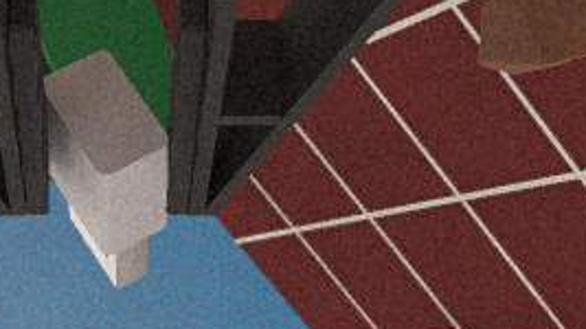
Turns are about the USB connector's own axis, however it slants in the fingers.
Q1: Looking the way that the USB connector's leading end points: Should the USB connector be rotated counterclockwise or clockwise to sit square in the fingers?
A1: clockwise

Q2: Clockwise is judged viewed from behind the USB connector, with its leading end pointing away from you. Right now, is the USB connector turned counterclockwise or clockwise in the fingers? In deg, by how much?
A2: counterclockwise, 30 degrees

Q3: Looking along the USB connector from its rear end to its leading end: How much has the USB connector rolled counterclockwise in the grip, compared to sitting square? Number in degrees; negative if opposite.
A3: 30

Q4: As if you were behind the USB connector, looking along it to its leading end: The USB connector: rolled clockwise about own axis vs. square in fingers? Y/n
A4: no
